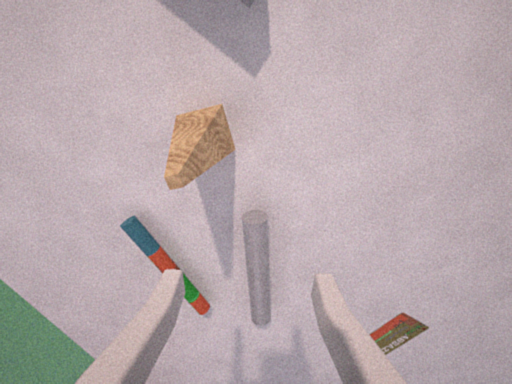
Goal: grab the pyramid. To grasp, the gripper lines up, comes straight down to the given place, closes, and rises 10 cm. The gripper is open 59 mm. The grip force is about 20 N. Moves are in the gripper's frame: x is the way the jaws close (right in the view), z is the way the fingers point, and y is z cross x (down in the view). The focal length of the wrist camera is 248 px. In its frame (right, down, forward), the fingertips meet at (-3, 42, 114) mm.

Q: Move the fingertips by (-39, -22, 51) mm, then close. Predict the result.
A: It slips out as the fingers close.

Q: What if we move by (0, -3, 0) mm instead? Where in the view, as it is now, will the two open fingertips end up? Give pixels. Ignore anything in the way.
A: (183, 278) and (313, 281)

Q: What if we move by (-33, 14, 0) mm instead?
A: (118, 301) and (241, 304)

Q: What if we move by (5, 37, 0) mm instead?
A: (199, 332) and (311, 334)

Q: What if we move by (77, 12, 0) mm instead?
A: (346, 304) and (466, 307)
